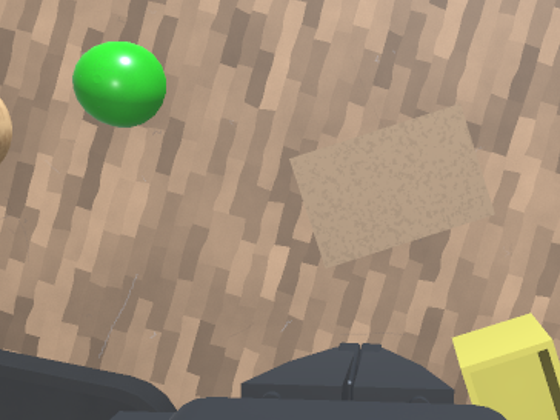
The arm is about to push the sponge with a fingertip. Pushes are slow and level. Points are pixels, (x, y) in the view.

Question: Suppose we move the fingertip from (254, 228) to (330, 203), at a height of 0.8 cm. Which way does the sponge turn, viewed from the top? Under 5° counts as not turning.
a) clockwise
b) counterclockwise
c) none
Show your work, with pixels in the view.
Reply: In the view, it goes mostly right.
The center of mass is at (392, 184).
The push's line passes through the center of mass.
Pushing right, through the center of mass, slides it with almost no turn.
Answer: c
